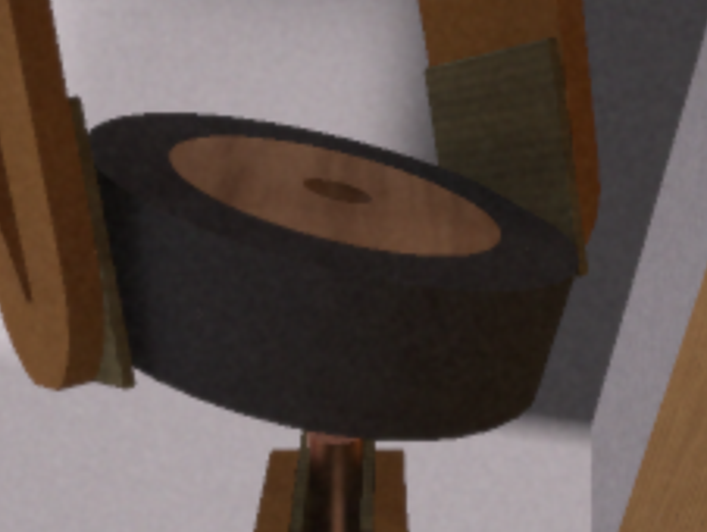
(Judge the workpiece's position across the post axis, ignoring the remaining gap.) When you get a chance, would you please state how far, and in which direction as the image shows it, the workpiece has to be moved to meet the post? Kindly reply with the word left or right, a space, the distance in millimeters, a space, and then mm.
right 3.2 mm

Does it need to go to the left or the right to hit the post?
right

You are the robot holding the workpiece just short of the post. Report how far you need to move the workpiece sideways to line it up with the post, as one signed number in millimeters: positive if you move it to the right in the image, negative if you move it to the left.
+3.2 mm

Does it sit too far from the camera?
No.

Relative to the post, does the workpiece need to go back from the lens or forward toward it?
Back from the lens, 1.6 mm.

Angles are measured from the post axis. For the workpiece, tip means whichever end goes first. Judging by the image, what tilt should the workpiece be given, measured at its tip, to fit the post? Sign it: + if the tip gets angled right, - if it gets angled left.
14°

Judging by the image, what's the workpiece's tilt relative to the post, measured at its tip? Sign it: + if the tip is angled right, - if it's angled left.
-14°
